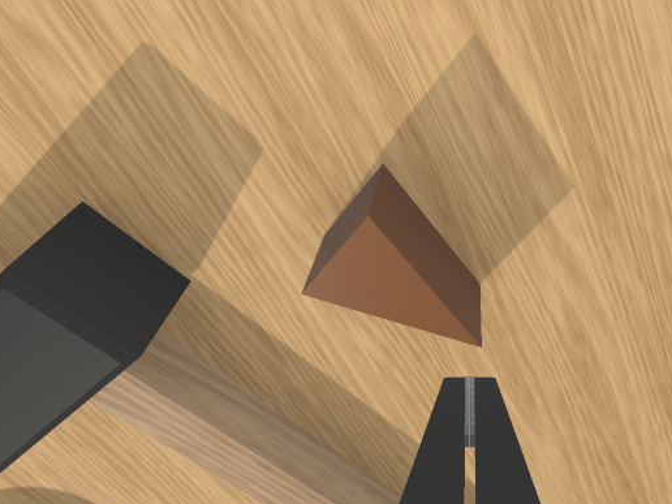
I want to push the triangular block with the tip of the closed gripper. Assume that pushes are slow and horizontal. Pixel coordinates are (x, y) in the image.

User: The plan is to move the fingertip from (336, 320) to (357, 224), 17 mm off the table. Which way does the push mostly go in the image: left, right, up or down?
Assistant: up

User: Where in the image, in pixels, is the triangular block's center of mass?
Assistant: (392, 257)

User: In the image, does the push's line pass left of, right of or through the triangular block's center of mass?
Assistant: Left of it

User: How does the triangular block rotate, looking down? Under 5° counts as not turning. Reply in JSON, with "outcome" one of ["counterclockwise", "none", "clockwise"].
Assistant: {"outcome": "clockwise"}
